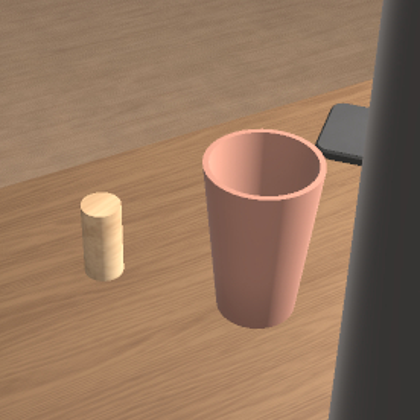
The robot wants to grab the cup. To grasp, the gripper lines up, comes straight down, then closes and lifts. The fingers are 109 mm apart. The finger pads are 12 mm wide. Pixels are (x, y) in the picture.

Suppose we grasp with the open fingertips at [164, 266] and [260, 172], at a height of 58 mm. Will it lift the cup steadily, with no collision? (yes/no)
no
